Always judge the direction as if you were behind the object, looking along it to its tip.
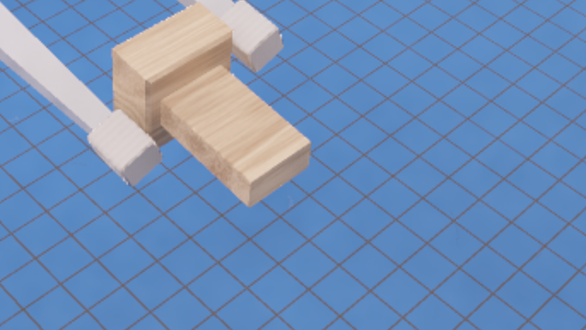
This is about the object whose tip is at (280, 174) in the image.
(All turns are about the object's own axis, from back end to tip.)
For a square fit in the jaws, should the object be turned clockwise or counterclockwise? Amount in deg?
20° clockwise
